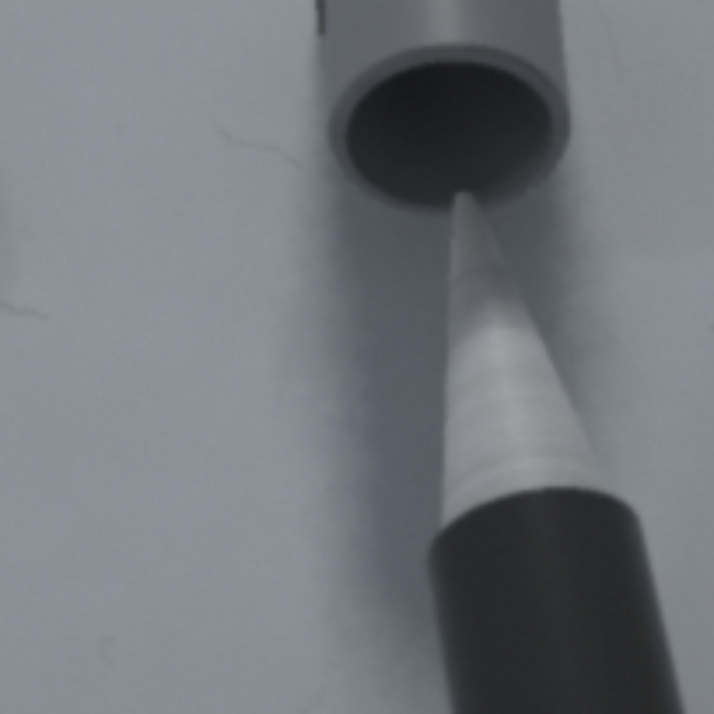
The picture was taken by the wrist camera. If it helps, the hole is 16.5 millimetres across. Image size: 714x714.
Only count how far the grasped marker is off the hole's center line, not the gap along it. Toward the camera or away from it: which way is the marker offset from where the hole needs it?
Away
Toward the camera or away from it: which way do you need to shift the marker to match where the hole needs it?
Toward
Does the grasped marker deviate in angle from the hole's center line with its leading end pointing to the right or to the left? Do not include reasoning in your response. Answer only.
Left
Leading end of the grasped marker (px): [464, 198]
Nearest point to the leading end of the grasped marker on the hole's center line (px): [450, 155]
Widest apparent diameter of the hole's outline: 209 px
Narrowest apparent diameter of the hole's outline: 146 px
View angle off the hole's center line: 47°
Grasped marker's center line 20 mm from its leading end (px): [503, 397]
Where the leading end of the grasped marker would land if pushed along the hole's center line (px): [463, 180]
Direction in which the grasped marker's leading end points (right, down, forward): [-0.15, -0.85, 0.51]
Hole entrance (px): [449, 137]
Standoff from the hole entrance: 2 mm
